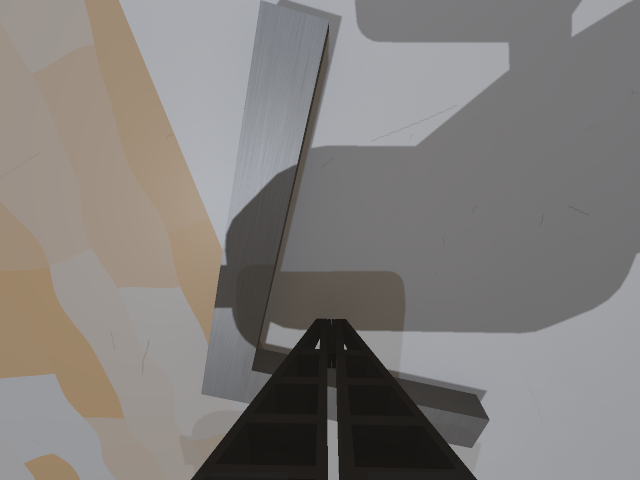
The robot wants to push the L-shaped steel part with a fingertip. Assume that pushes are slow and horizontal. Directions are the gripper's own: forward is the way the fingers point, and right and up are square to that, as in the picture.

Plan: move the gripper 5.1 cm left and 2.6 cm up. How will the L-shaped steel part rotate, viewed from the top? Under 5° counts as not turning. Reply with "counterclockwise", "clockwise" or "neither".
neither

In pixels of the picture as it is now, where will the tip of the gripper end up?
[188, 263]

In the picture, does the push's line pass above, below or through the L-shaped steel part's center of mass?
Through it

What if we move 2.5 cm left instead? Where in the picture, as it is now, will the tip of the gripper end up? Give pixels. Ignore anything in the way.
[265, 325]
